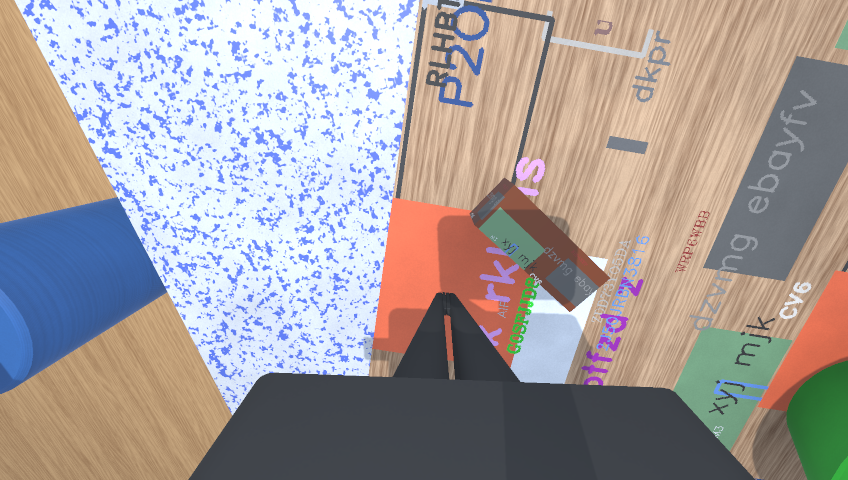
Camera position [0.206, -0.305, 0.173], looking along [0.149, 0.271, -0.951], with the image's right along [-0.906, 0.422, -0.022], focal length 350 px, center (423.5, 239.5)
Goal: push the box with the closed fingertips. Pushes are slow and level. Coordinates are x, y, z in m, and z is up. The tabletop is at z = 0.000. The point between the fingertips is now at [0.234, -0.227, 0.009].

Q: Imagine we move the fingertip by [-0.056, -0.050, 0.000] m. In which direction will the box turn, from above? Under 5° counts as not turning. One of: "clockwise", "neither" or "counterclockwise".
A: clockwise
